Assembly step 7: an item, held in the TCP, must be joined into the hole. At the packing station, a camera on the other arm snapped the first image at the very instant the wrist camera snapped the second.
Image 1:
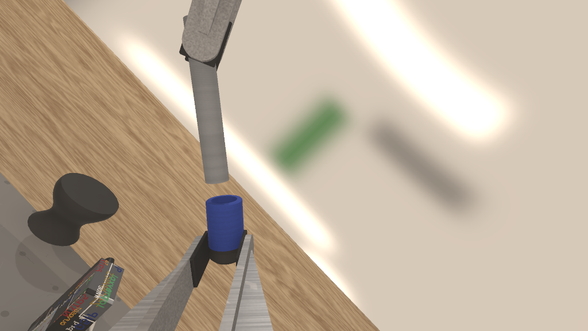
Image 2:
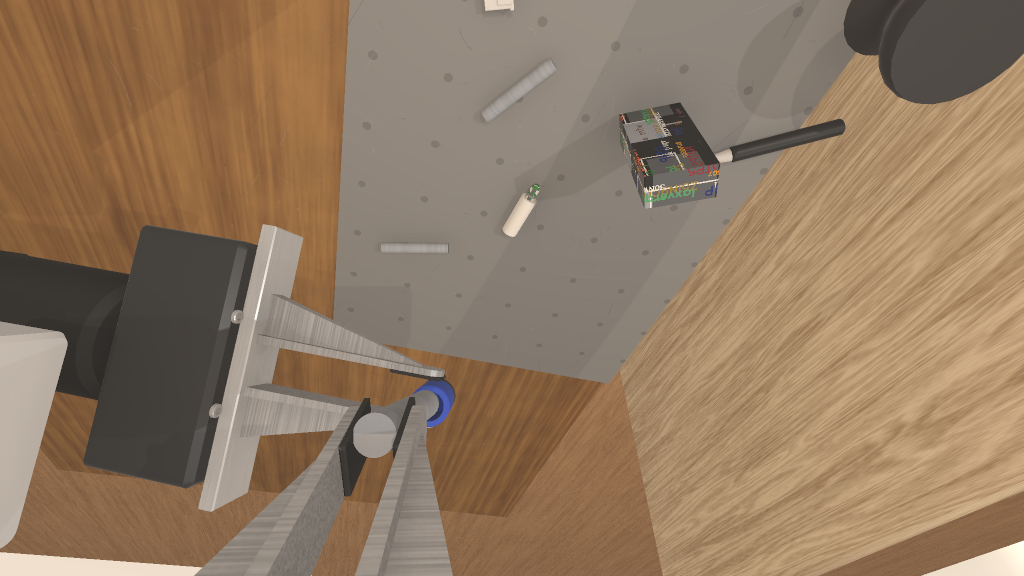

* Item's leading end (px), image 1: (217, 180)
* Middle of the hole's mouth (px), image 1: (224, 199)
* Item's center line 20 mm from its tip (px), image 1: (210, 127)
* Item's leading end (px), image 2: (425, 404)
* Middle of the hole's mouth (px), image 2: (428, 406)
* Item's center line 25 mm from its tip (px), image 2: (408, 414)
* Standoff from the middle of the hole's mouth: 8 mm
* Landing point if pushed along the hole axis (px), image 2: (428, 400)
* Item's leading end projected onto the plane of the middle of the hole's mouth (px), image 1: (218, 200)
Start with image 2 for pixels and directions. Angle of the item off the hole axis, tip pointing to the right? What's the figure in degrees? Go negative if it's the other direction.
+2
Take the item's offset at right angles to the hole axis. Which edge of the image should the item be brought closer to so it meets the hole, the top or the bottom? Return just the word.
bottom
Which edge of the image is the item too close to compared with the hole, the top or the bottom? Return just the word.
top
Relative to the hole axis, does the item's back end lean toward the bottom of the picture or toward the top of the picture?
Up
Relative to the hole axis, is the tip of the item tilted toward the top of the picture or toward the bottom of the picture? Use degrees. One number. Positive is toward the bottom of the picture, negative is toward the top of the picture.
+3
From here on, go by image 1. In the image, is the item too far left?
Yes
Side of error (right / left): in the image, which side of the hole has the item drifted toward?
Left
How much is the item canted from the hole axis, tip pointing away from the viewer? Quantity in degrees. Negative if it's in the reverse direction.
+1
